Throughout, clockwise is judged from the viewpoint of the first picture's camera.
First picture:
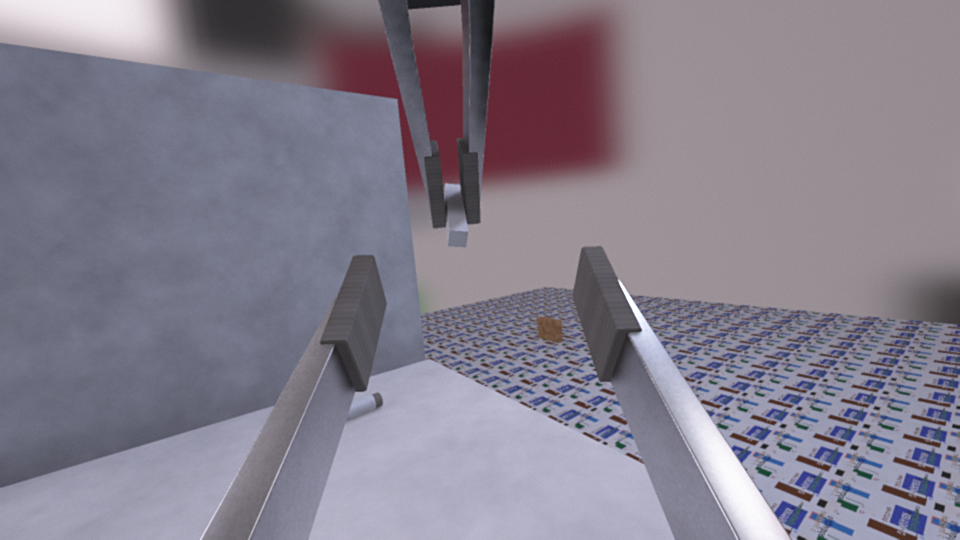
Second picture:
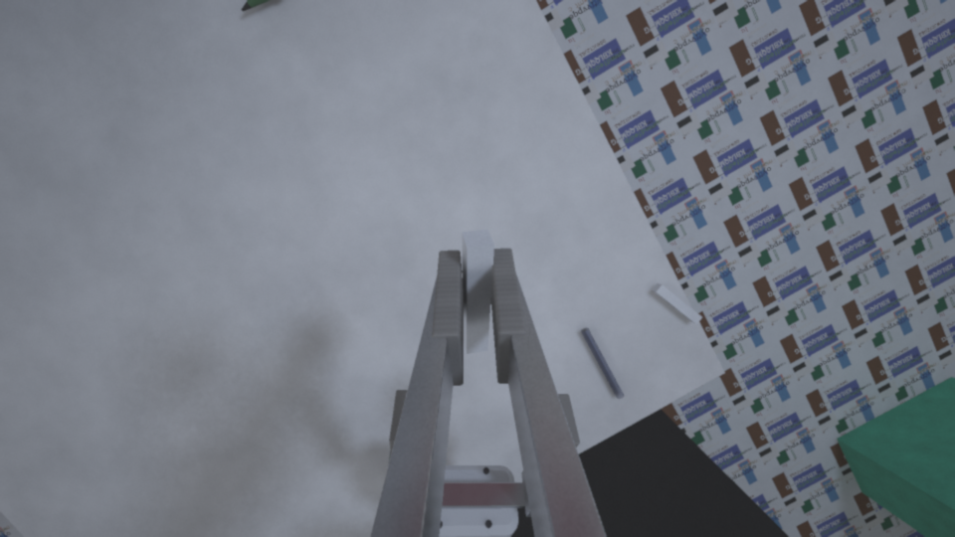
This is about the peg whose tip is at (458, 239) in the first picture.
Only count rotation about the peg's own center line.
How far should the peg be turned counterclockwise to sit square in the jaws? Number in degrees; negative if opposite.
10
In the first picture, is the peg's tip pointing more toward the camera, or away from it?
toward
